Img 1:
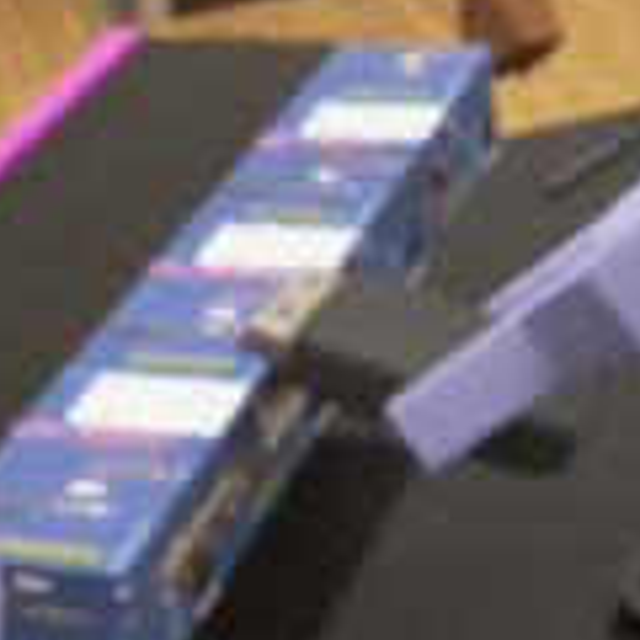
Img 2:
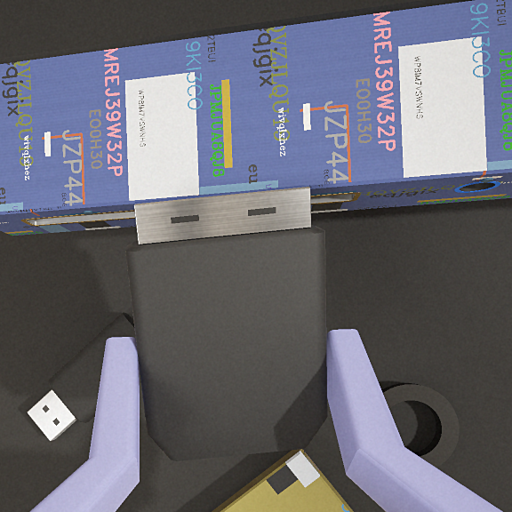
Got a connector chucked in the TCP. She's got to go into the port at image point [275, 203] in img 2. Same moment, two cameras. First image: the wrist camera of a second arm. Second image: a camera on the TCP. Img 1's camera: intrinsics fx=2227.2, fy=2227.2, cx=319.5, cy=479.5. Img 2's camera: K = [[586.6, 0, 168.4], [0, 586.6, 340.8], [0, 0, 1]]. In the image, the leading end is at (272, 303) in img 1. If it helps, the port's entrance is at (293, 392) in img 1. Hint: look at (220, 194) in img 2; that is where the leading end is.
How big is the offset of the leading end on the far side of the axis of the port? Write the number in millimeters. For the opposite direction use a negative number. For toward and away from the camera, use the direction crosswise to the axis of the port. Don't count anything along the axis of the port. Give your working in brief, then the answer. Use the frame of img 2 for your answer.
Img 2: leading end at (220, 194), port at (275, 203)
Img 1: leading end at (272, 303), port at (293, 392)
Let g be the gap along the axis, d the offset away from img 2's camera, and s the offset to the right in img 2
s ≈ -10.1 mm
In img 2 it looks -2.2 mm out along the axis: 0.97 g + 0.23 d + 0.01 s = -2.2
In img 1 it looks -12.7 mm across the axis (down is positive): 0.87 d - 0.49 s = -12.7
Solving: g = 2.6 mm, d = -20.3 mm
Answer: -20.3
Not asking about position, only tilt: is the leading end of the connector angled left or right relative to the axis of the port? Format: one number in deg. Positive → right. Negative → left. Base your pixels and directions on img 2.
-1
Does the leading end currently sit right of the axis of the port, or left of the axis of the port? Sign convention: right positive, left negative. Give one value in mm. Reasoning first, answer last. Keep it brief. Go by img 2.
Leading end at (220, 194), port at (275, 203)
Gap along the axis ≈ 2.6 mm
Pushed straight in, it lands at (220, 179)
Its miss has a component of 54.1 px left
Scale that way ≈ 5.36 px/mm
Offset = 54.1 / 5.36 = 10.1 mm
Answer: -10.1
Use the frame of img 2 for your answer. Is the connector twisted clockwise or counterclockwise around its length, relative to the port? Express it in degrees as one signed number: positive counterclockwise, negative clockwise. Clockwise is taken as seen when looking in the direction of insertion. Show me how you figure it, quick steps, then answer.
Across its leading end, its midline runs from (134, 203) to (307, 185)
Matched to the port, that would run from (136, 201) to (309, 186)
So it's rolled about 11° clockwise
Answer: -11
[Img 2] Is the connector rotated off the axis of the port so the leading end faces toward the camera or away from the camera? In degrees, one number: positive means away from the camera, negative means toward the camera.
-19
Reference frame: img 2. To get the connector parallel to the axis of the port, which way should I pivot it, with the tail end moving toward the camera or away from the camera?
Toward
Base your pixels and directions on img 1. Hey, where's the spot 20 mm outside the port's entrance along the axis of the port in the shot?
(416, 401)
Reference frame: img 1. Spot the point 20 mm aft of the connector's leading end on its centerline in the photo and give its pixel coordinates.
(399, 351)
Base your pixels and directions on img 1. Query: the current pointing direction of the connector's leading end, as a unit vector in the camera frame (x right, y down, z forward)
[-0.92, -0.36, 0.14]
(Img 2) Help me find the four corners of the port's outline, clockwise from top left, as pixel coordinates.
(198, 206), (355, 193), (352, 200), (202, 211)
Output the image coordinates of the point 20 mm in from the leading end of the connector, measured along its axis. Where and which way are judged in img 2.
(228, 305)
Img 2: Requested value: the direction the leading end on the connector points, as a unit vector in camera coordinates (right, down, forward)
[-0.09, -0.94, -0.31]
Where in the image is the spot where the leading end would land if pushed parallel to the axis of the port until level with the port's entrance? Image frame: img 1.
(256, 302)
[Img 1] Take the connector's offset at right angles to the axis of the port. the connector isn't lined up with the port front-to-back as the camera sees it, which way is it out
forward, toward the camera
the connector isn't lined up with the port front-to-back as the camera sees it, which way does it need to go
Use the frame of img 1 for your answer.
back, away from the camera
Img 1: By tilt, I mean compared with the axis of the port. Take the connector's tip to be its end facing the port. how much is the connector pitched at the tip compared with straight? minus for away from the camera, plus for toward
+10°
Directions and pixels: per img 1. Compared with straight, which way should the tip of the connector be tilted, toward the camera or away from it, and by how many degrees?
Away from the camera, 10°
